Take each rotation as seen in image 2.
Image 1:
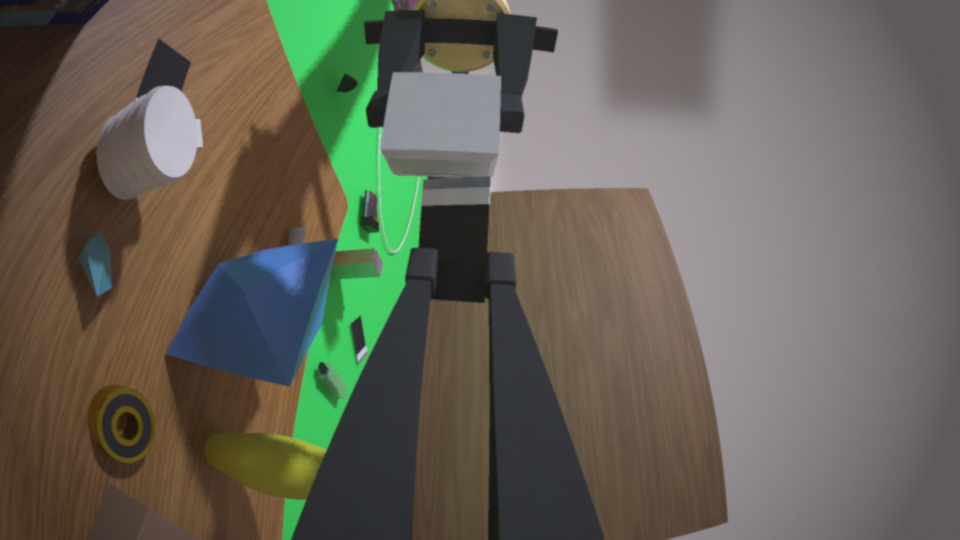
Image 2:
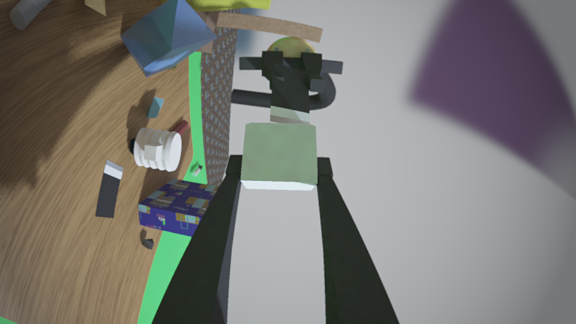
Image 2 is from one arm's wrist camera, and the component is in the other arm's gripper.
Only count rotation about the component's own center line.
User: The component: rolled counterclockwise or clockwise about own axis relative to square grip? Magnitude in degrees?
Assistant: Clockwise, 19 degrees
